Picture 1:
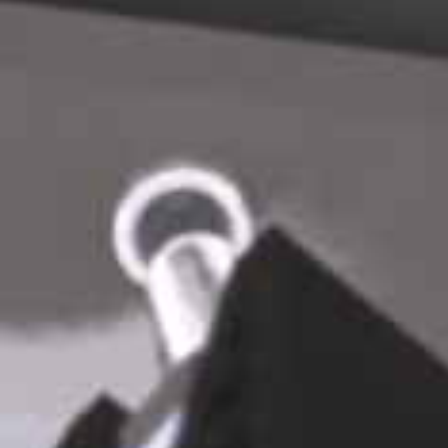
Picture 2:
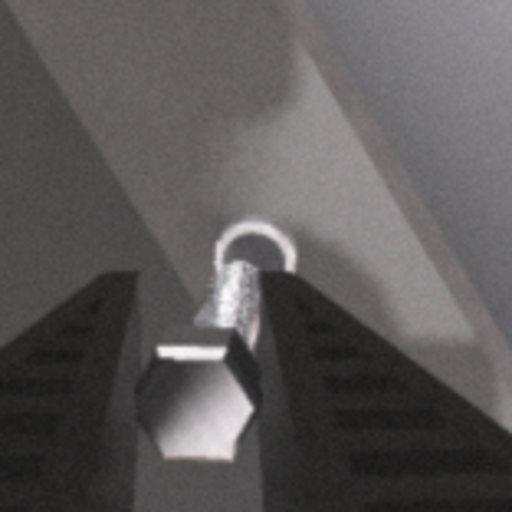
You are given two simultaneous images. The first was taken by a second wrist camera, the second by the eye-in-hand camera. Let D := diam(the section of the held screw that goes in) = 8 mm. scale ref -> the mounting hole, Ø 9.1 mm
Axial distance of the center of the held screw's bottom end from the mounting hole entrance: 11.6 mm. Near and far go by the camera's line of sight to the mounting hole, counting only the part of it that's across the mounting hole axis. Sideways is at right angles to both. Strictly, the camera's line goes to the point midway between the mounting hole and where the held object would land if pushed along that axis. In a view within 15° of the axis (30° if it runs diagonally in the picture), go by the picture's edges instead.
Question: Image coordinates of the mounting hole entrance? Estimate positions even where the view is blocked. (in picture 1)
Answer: [183, 236]

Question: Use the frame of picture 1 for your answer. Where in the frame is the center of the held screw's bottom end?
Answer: [196, 278]

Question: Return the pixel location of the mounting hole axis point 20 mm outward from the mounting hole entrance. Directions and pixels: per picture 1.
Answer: [200, 322]

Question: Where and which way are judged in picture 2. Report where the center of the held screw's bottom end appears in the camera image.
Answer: [240, 289]

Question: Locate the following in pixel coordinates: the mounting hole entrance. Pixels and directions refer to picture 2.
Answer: [254, 263]

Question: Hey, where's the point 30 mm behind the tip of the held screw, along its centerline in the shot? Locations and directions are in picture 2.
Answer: [203, 379]

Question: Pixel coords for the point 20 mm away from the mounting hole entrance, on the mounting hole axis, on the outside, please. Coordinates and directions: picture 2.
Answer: [235, 311]

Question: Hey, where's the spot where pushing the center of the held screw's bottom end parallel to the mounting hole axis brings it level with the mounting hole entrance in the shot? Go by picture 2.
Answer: [250, 263]

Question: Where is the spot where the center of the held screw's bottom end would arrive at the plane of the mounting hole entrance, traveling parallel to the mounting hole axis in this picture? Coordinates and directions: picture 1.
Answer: [187, 232]

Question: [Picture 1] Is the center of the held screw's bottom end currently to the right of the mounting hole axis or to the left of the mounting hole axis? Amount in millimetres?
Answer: right, 0.4 mm

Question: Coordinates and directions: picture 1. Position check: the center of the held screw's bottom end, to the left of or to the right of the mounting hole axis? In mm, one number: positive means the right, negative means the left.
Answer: 0.4
